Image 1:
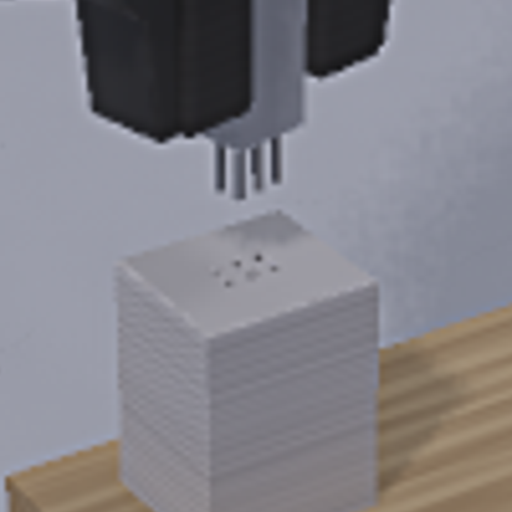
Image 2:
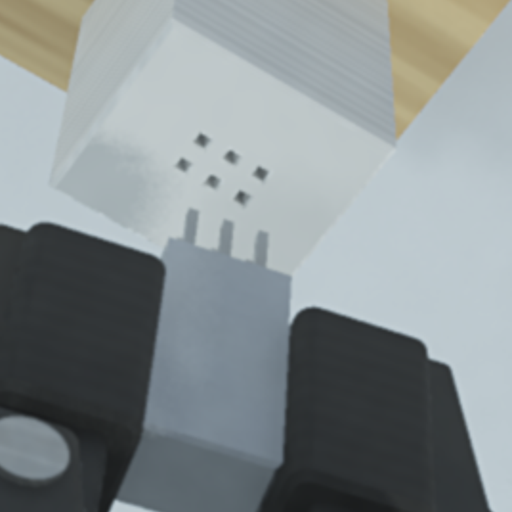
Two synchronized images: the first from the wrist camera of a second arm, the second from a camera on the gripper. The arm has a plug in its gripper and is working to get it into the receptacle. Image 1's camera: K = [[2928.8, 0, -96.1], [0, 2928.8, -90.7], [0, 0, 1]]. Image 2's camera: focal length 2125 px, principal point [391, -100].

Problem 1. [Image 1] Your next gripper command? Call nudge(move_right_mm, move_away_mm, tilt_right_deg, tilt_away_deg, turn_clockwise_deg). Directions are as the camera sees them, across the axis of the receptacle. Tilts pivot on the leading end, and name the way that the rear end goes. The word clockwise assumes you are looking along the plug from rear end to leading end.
nudge(-0.3, 0.5, -1, -1, 14)
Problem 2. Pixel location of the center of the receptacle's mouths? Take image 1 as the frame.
[245, 268]
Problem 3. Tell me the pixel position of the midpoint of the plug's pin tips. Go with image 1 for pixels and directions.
[248, 186]
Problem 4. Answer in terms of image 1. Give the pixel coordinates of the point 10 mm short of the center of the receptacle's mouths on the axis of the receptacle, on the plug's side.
[244, 178]
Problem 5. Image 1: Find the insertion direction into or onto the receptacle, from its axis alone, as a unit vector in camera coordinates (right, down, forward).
[0.05, 0.92, 0.39]
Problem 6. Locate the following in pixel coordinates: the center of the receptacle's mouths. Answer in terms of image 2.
[222, 170]
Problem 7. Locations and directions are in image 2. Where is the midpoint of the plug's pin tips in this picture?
[221, 239]
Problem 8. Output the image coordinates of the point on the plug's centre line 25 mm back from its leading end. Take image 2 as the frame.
[195, 481]
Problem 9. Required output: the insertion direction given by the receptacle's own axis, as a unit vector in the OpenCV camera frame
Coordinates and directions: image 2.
[-0.03, -0.43, 0.90]
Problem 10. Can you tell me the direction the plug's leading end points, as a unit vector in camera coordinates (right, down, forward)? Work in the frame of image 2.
[-0.01, -0.42, 0.91]
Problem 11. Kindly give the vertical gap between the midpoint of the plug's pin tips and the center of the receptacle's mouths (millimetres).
9 mm
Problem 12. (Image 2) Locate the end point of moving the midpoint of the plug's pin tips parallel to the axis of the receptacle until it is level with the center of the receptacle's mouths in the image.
[226, 164]
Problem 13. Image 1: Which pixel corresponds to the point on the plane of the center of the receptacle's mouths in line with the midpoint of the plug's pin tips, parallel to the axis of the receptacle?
[248, 271]
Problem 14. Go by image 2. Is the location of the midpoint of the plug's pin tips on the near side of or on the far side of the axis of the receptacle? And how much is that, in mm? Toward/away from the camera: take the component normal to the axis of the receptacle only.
Near side, 1 mm
